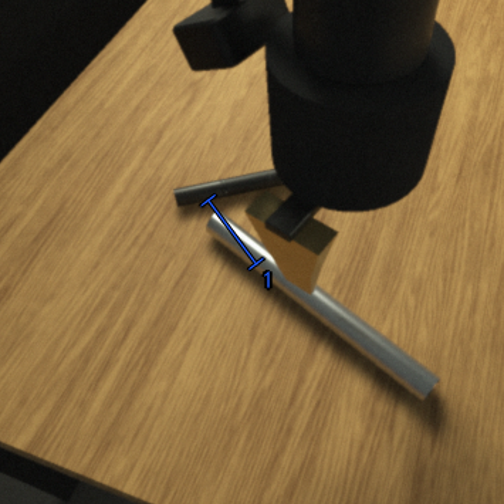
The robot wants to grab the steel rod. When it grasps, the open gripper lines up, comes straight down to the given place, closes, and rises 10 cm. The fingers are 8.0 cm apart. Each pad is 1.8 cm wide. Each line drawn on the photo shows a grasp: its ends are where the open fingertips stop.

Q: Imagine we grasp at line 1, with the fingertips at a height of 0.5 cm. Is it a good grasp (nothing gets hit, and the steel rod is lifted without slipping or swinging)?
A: No.
